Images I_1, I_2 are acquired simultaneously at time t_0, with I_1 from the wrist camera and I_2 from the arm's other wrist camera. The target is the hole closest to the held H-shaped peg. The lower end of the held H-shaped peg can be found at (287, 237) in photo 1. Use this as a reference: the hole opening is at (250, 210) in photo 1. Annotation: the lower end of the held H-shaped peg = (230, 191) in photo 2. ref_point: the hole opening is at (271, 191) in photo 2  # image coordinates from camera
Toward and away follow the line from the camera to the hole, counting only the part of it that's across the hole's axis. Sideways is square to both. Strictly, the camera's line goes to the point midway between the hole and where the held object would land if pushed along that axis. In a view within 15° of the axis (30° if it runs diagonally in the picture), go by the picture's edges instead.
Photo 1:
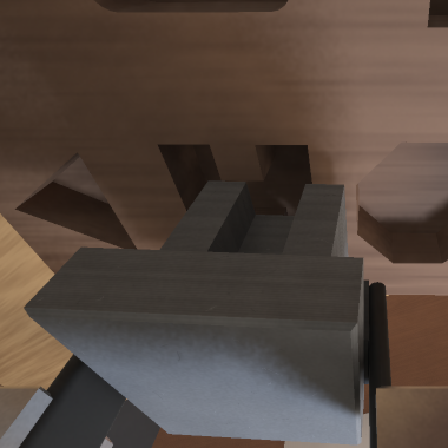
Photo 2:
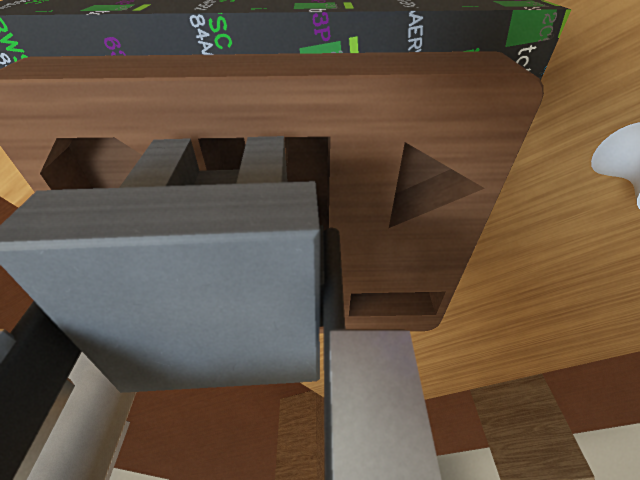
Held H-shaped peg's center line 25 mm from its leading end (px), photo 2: (218, 241)
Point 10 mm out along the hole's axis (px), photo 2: (268, 208)
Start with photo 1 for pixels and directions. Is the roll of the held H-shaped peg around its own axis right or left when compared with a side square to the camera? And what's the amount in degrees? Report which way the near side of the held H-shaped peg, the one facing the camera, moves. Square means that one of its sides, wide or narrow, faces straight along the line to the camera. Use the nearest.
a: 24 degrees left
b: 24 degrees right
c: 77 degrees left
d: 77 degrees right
a
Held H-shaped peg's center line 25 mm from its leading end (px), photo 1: (268, 295)
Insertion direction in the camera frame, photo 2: [-0.02, -0.69, 0.72]
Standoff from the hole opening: 7 mm
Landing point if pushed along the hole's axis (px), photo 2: (234, 180)
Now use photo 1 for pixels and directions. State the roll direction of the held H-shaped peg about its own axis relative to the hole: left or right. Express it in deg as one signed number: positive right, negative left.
0
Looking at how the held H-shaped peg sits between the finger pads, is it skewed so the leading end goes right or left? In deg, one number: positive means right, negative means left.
3
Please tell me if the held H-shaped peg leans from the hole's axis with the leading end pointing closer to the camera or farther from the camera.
Closer
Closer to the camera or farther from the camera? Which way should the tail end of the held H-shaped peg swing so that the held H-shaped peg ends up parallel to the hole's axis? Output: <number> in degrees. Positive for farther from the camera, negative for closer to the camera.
-3
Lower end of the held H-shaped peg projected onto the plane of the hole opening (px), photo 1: (291, 224)
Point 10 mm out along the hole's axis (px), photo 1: (242, 228)
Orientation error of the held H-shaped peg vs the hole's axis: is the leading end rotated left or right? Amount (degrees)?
1 degree right
